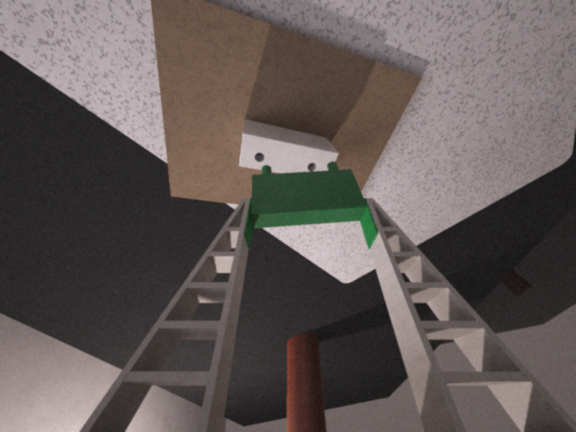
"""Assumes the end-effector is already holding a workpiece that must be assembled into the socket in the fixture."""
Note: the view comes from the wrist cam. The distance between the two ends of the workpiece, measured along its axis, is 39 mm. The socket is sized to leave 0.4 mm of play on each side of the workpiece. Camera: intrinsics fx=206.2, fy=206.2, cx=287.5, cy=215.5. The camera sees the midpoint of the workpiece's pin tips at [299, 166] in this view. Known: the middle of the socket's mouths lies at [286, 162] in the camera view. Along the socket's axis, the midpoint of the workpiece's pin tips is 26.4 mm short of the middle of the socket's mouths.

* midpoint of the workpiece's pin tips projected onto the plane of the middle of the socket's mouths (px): [292, 150]
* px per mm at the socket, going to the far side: 1.3
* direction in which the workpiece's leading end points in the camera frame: [-0.09, -0.79, 0.60]
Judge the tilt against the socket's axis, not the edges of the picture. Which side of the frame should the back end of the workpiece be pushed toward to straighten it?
Right
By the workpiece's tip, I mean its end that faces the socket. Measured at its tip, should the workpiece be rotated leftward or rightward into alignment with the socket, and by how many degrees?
Leftward, 6°
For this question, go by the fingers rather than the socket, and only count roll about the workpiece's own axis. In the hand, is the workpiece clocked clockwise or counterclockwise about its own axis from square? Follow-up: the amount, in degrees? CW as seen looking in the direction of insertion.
0°
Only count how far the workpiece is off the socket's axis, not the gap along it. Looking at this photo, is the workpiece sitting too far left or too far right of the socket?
It's sitting too far right.
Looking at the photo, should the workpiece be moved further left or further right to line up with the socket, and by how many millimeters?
Further left, 7.0 mm
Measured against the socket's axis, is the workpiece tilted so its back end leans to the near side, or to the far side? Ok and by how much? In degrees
far side, 12°
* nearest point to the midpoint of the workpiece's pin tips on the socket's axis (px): [291, 180]
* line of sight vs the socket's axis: 25°
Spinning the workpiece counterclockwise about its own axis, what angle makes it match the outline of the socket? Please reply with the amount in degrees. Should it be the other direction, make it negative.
-16
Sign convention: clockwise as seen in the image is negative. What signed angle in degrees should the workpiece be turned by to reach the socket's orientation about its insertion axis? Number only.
-16
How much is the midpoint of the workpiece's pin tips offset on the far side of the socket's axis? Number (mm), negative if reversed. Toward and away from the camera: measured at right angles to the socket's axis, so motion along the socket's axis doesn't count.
-7.1
